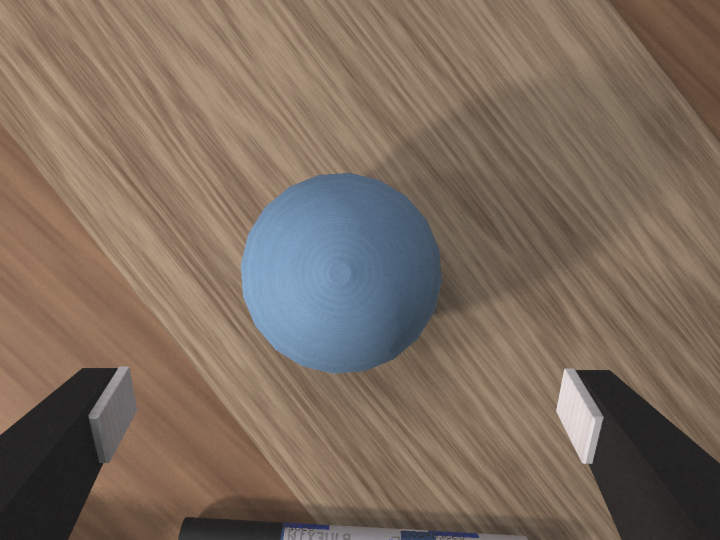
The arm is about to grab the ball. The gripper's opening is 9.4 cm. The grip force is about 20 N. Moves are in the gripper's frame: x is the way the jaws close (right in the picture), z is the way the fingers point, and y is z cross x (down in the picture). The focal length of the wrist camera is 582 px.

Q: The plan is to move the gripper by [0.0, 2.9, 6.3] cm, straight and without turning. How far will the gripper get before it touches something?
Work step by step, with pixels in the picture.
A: Path of the gripper's tip: [348, 388] to [348, 348]
Height above the table: 11.7 cm to 4.8 cm
Nothing is in the way.
Answer: All the way
